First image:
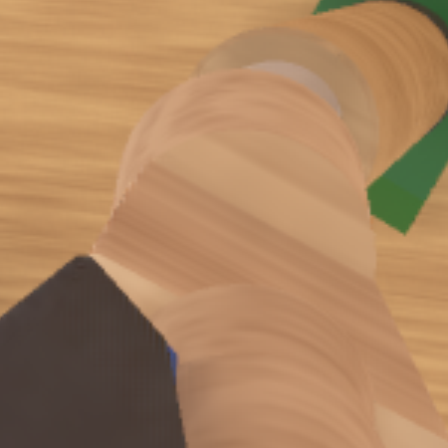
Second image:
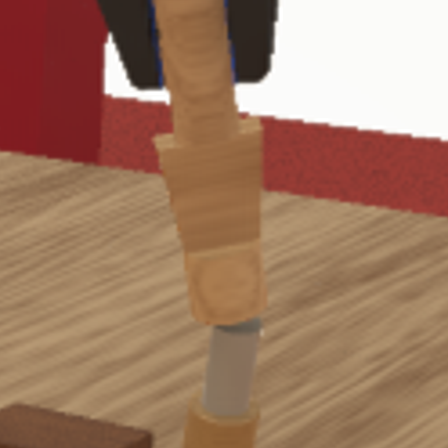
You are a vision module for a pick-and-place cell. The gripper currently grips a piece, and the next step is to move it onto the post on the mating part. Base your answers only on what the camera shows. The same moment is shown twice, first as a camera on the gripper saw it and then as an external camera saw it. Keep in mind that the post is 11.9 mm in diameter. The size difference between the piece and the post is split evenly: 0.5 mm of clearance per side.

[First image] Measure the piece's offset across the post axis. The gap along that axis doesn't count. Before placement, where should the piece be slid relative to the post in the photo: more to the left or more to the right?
It should be slid more to the left.
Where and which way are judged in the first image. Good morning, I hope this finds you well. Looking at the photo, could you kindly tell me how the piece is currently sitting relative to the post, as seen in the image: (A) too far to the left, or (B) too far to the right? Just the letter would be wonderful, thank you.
B
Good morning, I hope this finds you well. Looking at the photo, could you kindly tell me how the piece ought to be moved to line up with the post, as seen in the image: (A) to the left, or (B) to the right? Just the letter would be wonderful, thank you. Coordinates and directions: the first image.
A
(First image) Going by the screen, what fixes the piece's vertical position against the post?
Bring it higher
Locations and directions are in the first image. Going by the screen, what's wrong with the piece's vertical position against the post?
It's low
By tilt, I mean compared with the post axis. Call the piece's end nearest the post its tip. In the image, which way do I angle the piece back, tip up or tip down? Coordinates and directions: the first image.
Tip down
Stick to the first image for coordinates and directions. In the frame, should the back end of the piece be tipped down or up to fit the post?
up
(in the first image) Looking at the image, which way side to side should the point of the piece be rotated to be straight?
Right
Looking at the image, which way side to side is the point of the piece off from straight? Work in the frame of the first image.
Left
